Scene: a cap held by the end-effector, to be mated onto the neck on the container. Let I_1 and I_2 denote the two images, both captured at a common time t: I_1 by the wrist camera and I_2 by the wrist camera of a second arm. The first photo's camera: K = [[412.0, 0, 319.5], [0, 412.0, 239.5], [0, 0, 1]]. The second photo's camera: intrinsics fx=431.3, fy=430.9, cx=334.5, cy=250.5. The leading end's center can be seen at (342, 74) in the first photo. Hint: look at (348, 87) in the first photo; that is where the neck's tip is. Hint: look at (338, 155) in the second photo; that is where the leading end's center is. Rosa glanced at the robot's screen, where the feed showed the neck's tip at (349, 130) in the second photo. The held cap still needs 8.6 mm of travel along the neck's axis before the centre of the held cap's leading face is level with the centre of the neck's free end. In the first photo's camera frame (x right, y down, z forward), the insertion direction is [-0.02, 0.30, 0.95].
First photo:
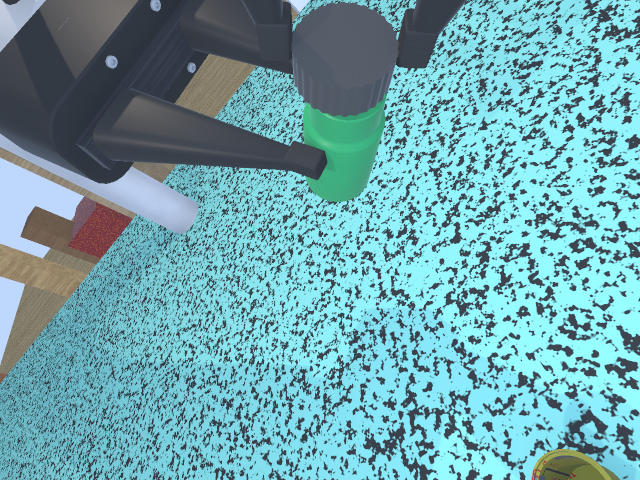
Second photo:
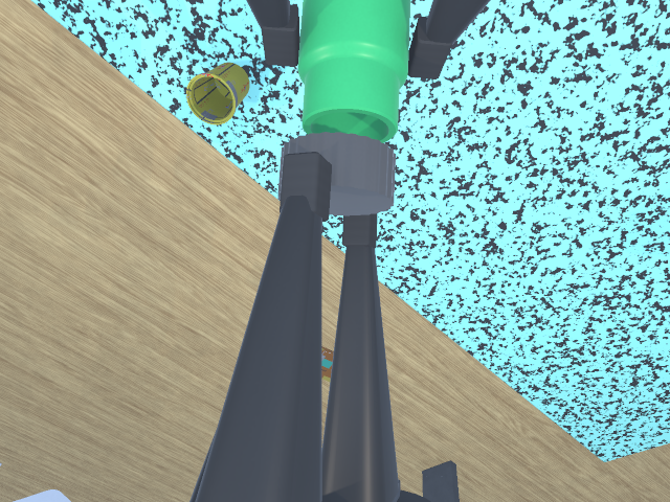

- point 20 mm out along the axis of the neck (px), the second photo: (345, 196)
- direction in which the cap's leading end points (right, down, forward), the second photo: [0.06, -0.99, 0.14]
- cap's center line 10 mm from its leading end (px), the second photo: (336, 189)
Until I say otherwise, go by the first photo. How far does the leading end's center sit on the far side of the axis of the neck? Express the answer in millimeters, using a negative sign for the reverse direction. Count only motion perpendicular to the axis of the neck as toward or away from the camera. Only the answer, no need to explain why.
-2
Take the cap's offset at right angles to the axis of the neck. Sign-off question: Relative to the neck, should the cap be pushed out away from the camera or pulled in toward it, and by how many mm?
Out away from the camera, 2 mm
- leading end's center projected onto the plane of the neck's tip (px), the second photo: (340, 127)
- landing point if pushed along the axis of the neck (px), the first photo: (340, 91)
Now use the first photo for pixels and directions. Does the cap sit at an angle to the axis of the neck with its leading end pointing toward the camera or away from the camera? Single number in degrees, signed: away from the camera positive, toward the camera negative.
0
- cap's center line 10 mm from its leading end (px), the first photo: (344, 52)
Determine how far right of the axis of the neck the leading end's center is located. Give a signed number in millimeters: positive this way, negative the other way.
-3
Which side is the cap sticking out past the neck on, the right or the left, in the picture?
left
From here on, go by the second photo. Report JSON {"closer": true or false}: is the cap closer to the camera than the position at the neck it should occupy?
{"closer": true}
